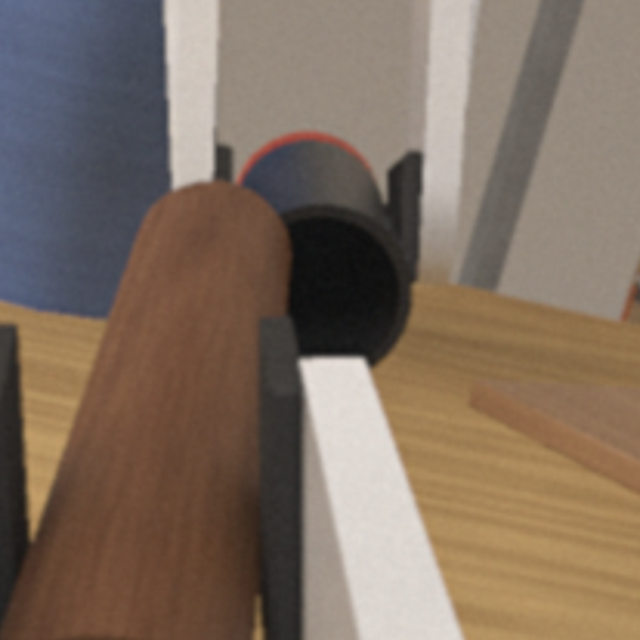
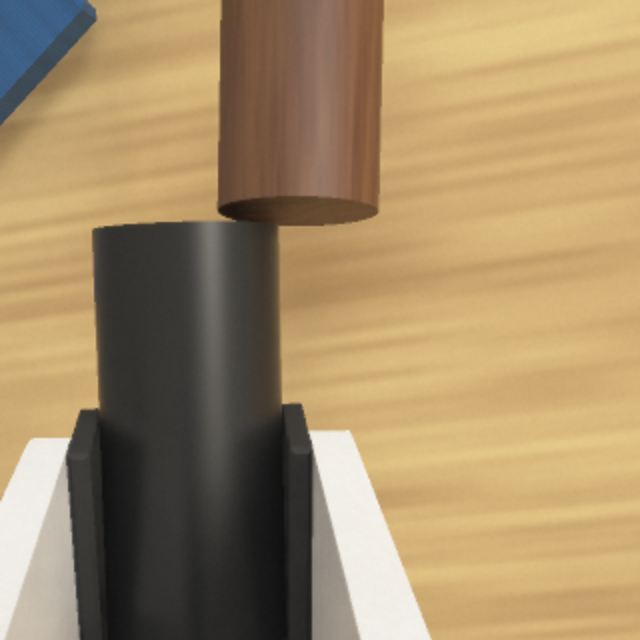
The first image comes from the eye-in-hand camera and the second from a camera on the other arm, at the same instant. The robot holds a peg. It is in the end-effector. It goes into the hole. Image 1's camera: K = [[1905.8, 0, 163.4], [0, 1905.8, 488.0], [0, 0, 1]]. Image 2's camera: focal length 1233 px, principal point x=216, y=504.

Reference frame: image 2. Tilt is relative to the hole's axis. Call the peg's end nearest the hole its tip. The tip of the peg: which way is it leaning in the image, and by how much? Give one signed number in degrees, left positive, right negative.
2°

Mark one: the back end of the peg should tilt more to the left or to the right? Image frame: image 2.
left

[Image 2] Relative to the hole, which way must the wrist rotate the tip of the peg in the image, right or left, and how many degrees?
Right, 2 degrees

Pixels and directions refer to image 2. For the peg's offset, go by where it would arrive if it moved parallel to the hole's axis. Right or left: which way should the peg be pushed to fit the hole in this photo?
It should be pushed to the left.

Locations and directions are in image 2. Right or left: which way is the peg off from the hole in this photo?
It's off to the right.

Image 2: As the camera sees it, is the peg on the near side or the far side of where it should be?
the near side

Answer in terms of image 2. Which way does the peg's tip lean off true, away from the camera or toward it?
Toward
